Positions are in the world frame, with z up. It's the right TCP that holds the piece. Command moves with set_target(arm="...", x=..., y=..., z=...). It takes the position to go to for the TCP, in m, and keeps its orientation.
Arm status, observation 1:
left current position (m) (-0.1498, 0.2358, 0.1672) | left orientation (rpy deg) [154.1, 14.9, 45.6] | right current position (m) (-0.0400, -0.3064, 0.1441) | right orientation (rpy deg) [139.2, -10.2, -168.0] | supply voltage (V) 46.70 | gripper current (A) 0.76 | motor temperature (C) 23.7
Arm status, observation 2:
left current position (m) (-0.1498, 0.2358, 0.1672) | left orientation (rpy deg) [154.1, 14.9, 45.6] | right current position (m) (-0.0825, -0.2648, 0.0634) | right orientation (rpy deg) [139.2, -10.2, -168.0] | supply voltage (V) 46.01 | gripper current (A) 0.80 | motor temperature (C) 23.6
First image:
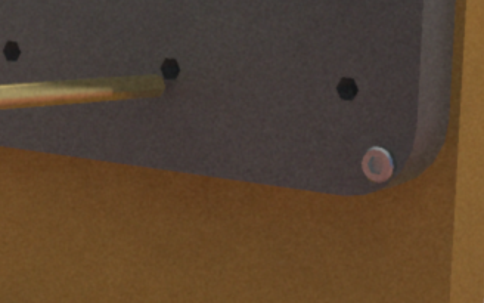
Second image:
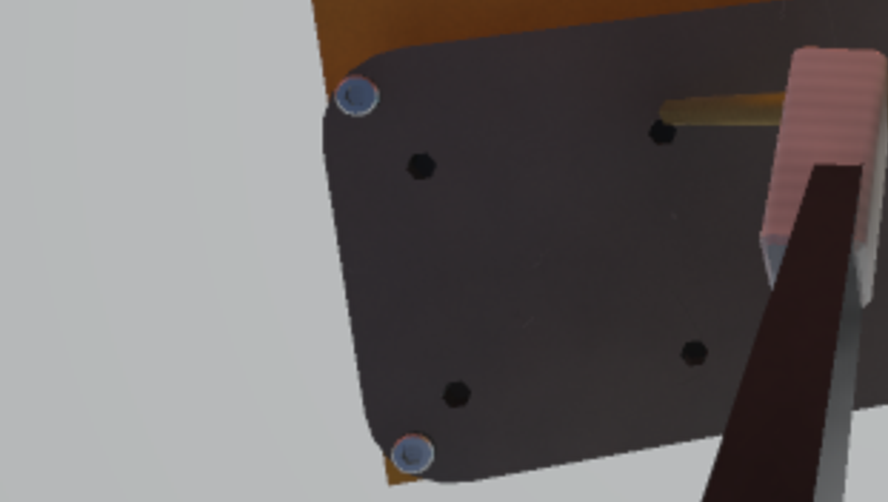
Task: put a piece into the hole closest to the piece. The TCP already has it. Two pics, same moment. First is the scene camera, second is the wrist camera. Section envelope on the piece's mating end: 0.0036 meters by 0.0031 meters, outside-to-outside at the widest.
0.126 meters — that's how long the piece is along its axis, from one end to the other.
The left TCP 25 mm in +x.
set_target(arm="left", x=-0.1248, y=0.2358, z=0.1672)

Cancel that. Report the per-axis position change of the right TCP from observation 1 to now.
(-0.0425, 0.0416, -0.0807)
